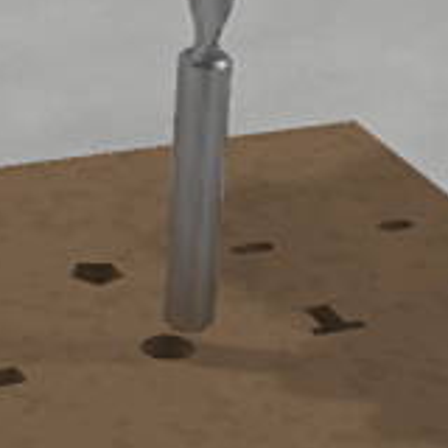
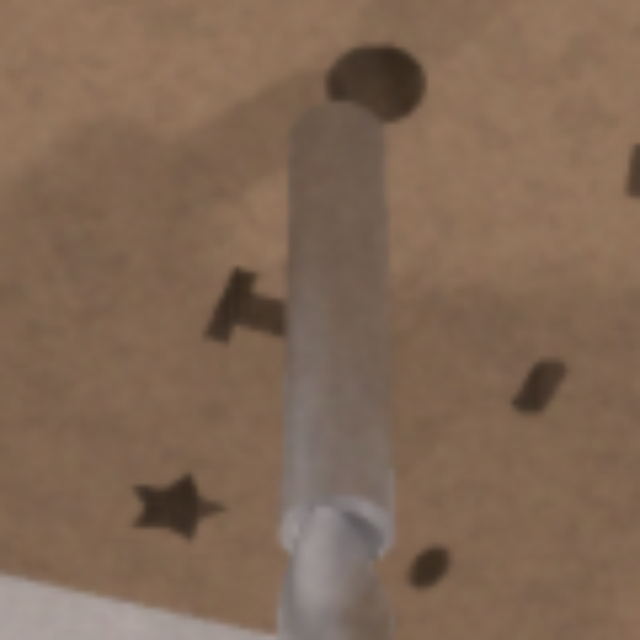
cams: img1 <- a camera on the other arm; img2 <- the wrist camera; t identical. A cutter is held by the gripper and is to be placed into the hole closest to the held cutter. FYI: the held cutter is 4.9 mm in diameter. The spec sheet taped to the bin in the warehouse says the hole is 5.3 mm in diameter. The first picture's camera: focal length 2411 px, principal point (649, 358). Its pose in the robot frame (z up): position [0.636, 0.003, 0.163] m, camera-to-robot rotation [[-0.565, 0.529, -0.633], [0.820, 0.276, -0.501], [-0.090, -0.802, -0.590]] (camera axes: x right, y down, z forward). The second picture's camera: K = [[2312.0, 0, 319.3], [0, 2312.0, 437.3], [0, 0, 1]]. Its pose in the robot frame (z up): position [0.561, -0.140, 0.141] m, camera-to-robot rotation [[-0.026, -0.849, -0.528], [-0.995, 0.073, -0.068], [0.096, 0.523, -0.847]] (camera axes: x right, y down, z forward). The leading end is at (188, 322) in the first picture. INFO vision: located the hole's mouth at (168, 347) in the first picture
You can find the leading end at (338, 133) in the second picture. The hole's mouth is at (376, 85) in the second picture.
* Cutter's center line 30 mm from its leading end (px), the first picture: (207, 29)
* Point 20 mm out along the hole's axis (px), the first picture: (176, 158)
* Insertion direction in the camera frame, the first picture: [-0.13, 0.88, 0.46]
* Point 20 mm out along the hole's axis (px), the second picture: (385, 352)
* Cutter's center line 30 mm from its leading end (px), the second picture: (337, 584)
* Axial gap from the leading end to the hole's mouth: 3.3 mm
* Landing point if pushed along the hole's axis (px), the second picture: (337, 92)
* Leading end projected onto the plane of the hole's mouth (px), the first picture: (186, 353)
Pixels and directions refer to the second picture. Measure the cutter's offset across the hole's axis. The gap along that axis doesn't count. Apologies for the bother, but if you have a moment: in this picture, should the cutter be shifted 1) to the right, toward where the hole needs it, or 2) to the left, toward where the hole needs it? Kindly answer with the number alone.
1
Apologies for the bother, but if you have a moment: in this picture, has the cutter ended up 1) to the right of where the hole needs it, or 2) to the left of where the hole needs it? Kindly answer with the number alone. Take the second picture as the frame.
2
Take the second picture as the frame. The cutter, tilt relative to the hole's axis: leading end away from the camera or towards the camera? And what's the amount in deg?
0°
